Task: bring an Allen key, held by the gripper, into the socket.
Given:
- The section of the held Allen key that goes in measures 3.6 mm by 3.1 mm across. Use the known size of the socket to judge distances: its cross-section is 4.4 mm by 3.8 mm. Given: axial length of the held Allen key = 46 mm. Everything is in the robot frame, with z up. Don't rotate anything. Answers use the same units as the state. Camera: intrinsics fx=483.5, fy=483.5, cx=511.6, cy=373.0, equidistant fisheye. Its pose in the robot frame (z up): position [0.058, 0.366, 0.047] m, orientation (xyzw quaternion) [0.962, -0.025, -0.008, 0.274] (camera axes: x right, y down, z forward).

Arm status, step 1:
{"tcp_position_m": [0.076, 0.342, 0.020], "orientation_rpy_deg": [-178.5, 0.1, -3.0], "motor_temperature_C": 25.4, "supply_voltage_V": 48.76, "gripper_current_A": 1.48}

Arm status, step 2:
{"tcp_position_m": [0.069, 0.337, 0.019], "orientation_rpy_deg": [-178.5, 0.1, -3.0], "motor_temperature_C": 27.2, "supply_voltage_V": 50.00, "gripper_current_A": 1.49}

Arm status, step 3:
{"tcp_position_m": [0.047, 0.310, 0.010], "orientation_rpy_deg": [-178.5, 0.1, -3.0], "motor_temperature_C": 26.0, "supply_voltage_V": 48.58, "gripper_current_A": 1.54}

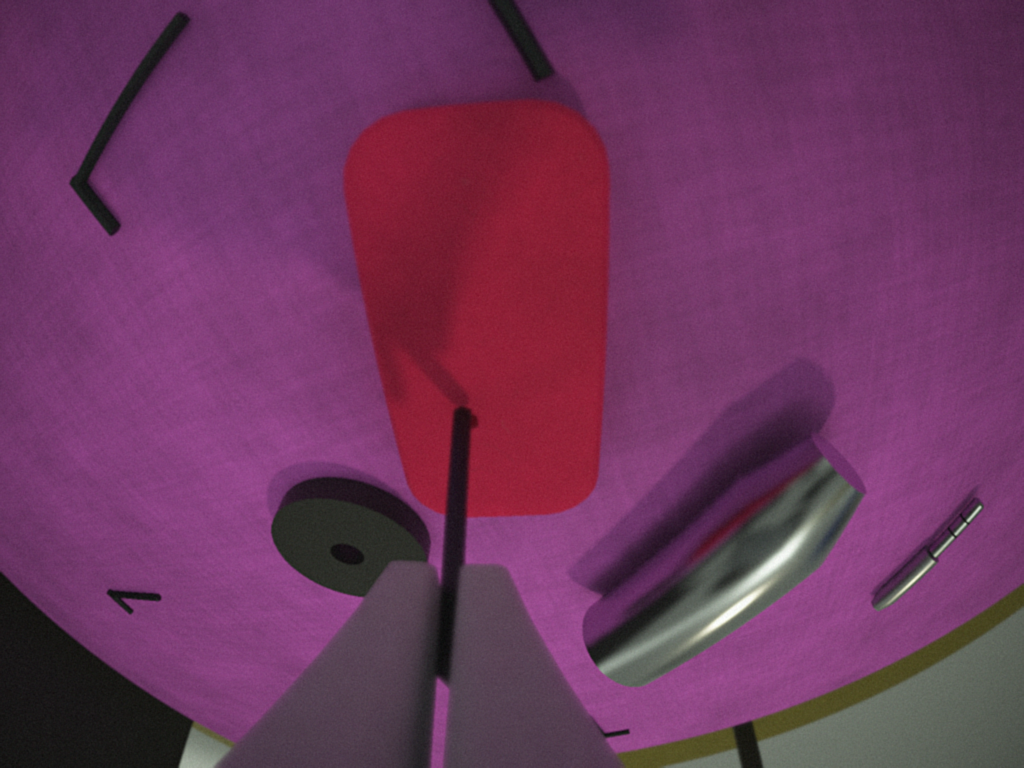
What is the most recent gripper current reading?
1.54 A
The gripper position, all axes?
[0.047, 0.310, 0.010]
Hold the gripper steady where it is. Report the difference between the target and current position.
[0.000, 0.000, 0.000]
